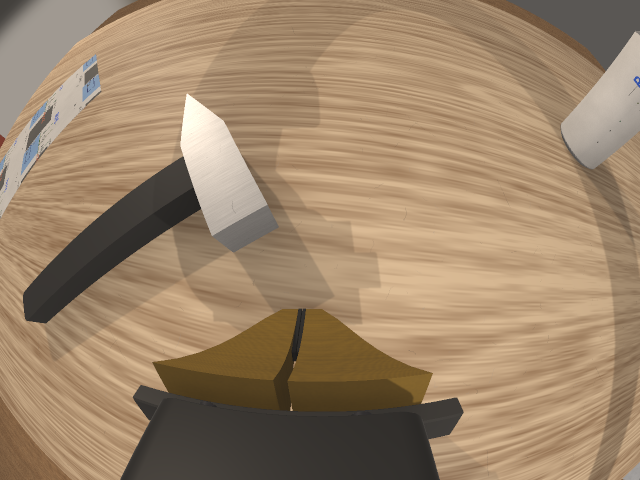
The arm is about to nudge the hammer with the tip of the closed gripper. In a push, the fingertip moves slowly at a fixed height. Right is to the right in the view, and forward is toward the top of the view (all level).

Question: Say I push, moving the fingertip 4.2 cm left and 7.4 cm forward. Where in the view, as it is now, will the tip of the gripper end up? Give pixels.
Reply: [227, 162]

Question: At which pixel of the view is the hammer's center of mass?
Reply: [201, 177]

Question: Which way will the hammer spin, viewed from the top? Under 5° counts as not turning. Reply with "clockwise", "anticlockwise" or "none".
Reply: anticlockwise

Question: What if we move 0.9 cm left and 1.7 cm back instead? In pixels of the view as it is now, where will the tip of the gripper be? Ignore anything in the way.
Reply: [280, 352]
